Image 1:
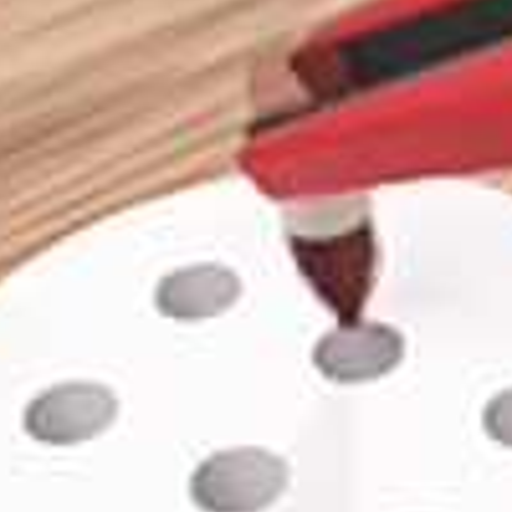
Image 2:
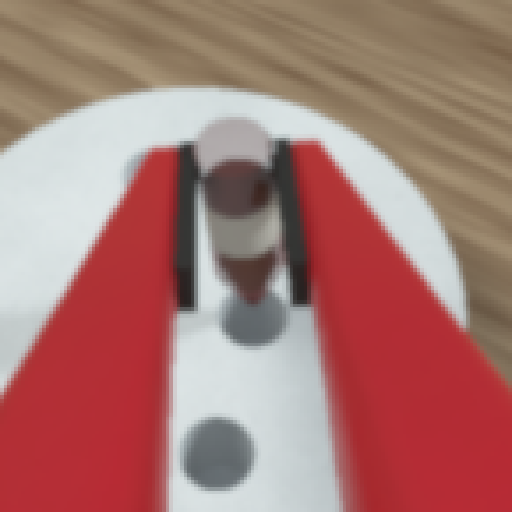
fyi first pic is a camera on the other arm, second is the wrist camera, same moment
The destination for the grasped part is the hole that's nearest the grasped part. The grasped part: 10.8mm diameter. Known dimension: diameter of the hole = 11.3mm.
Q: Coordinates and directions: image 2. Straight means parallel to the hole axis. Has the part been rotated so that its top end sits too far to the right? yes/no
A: no

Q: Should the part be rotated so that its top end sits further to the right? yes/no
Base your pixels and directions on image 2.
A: yes

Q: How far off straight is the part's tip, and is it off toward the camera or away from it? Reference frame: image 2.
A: 2°, toward the camera

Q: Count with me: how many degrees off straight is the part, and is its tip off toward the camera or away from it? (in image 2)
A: 2 degrees, toward the camera.

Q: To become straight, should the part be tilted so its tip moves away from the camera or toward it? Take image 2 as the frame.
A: It should be tilted so its tip moves away from the camera.
